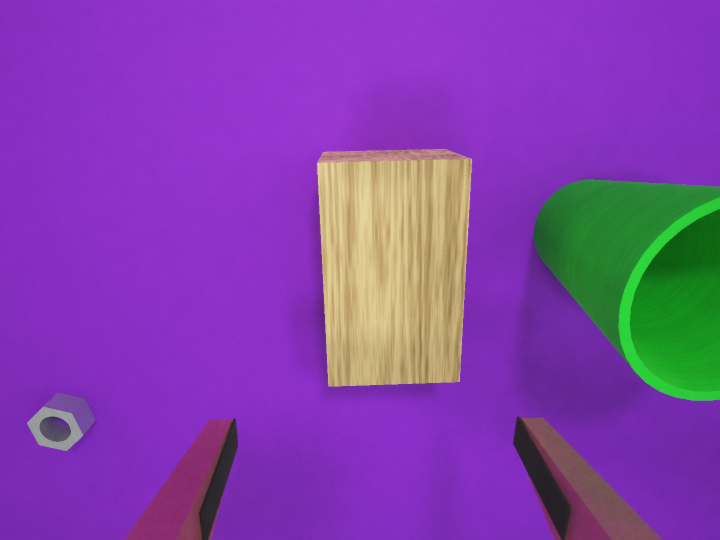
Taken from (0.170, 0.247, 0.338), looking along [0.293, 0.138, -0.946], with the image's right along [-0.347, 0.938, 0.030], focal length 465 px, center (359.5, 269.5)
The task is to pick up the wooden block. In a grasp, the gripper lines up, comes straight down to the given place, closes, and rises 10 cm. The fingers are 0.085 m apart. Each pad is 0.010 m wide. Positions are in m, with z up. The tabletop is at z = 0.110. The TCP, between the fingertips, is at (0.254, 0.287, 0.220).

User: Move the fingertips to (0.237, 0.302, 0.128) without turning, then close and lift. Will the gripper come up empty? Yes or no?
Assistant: No
